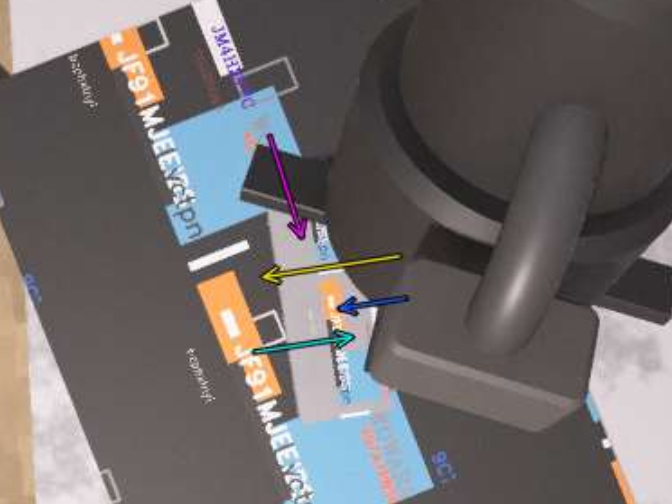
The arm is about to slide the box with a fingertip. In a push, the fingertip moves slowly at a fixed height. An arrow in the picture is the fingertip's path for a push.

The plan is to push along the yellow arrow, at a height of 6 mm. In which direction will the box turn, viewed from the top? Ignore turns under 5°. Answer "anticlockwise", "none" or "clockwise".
anticlockwise
